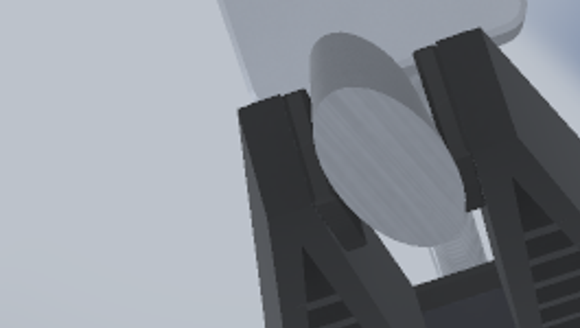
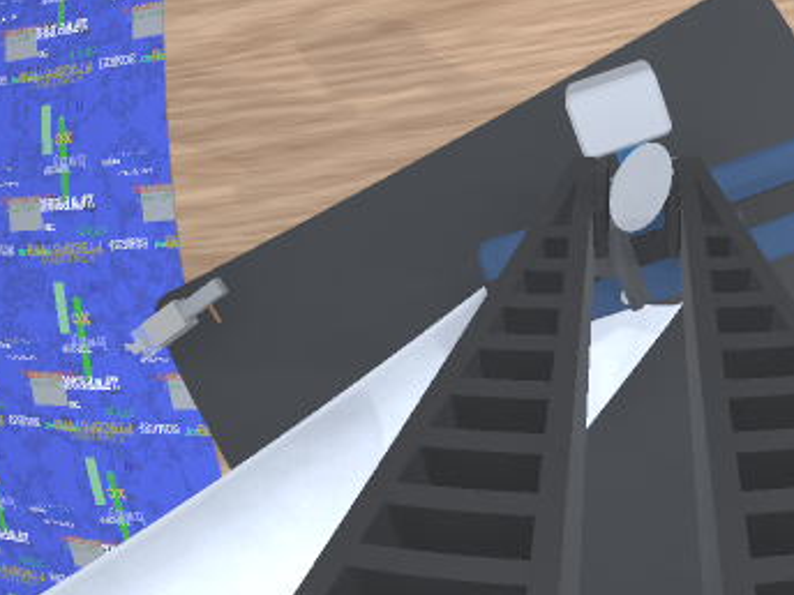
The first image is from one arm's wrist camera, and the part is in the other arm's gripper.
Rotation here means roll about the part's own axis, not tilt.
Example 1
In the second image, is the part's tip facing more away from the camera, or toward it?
Away
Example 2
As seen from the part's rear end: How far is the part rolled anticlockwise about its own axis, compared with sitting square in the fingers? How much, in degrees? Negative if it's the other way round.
-22
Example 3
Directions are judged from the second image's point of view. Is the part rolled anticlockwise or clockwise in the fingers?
Clockwise
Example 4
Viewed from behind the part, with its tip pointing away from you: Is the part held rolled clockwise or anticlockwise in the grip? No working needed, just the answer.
Clockwise
